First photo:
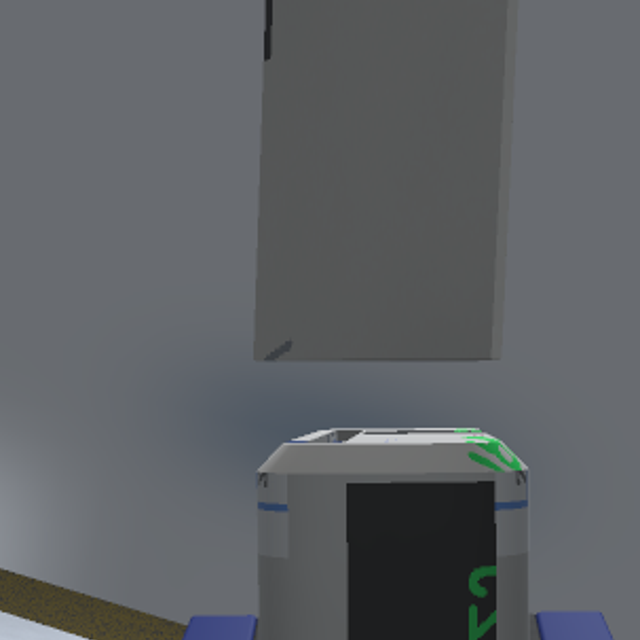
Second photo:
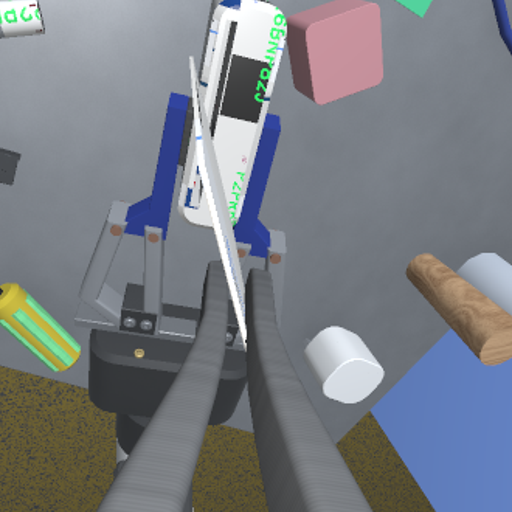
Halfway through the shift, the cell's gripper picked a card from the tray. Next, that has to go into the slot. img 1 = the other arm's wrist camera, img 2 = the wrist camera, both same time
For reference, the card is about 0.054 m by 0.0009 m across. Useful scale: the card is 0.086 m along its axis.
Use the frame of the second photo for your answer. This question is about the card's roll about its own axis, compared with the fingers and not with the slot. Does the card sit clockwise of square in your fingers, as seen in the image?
No
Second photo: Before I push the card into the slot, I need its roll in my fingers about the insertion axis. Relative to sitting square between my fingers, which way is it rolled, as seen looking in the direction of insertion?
Counterclockwise
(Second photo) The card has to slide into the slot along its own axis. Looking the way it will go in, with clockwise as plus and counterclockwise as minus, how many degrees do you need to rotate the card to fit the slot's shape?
+25°
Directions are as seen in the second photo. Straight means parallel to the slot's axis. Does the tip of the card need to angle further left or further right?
Further right
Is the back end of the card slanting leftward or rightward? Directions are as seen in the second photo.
It slants rightward.
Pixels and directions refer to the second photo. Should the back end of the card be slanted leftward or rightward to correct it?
It should be slanted leftward.
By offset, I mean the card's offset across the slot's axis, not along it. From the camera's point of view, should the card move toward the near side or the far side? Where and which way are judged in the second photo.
Toward the near side.
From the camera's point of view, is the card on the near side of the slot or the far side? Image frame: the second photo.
The far side.
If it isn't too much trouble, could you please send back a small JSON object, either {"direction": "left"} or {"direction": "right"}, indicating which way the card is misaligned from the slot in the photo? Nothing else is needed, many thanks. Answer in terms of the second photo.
{"direction": "right"}
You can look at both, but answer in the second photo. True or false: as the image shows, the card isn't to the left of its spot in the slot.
True
